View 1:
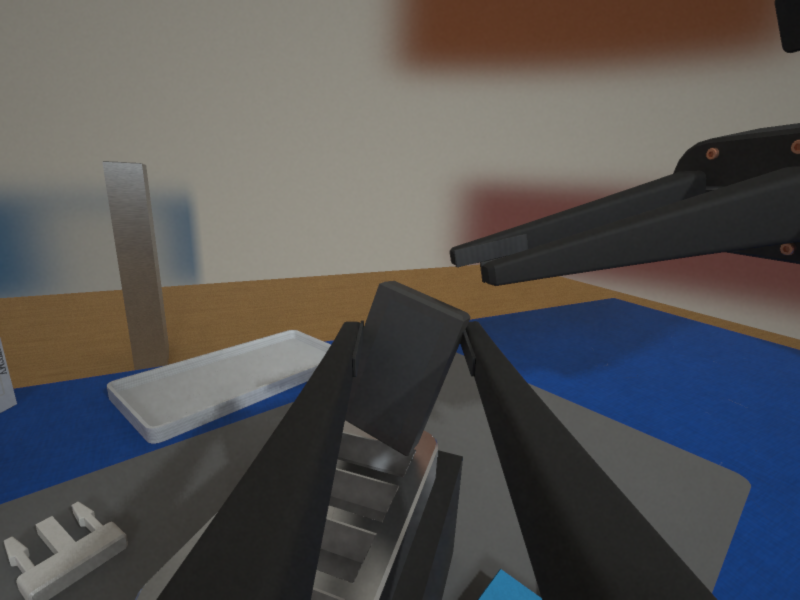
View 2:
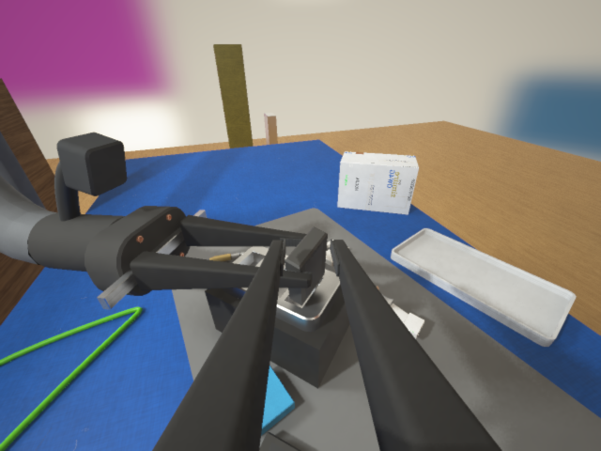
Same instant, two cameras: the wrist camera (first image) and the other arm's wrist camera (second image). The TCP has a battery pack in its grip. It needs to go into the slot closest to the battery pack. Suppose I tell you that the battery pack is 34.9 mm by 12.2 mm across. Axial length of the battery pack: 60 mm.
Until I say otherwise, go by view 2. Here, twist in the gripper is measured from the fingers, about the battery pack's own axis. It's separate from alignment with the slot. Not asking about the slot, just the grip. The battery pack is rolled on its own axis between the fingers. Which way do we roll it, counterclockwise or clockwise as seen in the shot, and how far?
Counterclockwise, 23°
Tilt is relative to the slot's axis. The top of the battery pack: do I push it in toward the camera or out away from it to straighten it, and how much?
Out away from the camera, 17 degrees
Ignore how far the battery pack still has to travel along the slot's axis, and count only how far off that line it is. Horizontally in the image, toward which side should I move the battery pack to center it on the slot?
The left.
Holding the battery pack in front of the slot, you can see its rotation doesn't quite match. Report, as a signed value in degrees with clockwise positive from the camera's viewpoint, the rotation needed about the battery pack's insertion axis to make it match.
-5 degrees
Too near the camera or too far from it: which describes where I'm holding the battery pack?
Too near the camera.
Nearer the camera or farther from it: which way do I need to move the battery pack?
Farther from it.
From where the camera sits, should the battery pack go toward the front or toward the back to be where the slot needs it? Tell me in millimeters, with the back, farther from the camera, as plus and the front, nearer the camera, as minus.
+4.8 mm
